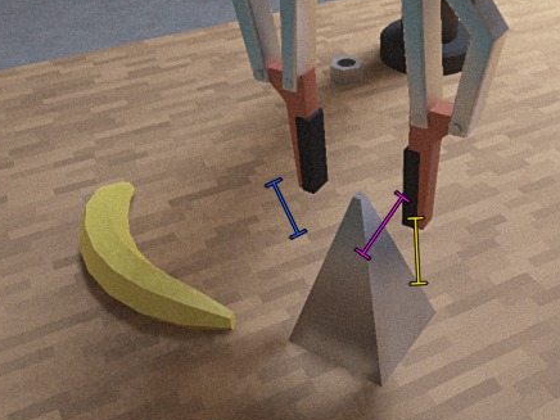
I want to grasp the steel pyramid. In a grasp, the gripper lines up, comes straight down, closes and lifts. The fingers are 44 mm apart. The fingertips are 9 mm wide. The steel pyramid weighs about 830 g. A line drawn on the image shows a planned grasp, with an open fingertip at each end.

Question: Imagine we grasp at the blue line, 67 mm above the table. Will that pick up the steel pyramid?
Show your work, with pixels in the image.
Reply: Open fingertips: (273, 182) and (298, 234)
Way in: clear.
Between the pads: nothing. They close 21 mm to the side of it.
Answer: No
